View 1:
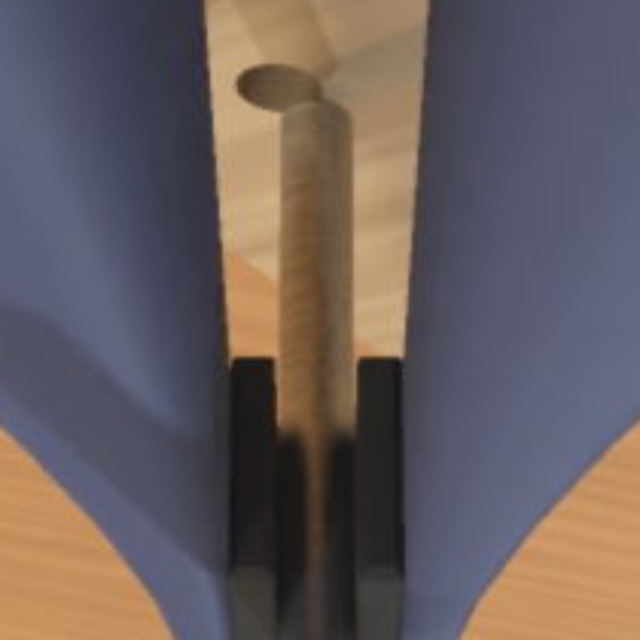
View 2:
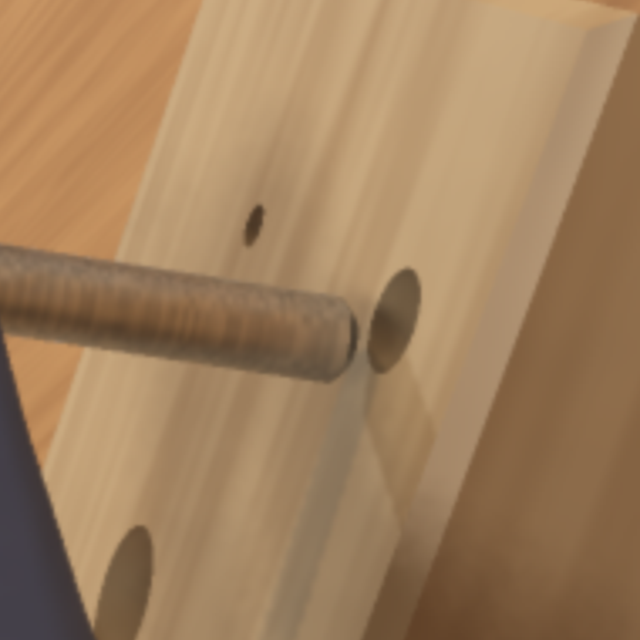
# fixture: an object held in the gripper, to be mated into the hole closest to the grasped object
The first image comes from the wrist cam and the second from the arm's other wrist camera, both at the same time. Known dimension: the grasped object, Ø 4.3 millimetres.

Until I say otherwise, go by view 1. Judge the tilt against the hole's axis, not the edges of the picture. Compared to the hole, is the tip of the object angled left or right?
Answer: Left.
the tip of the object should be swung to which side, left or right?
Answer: right
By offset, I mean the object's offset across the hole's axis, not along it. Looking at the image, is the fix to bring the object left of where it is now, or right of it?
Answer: The fix is to bring it left.
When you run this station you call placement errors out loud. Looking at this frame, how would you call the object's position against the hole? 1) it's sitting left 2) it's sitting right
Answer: 2
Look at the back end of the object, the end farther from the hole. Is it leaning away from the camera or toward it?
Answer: Toward it
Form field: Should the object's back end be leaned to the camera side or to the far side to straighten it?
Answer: The back end should be leaned 6° to the far side.
